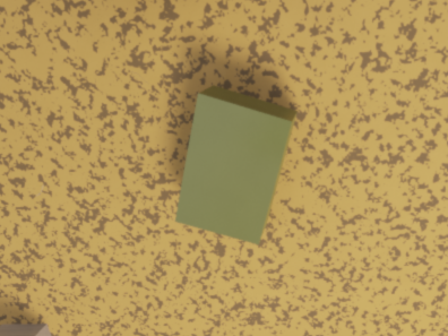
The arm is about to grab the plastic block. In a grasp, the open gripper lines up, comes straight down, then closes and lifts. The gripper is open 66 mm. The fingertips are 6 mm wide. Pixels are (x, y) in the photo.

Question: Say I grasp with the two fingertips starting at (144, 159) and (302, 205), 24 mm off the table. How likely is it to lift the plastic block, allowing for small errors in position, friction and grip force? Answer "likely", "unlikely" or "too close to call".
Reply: unlikely
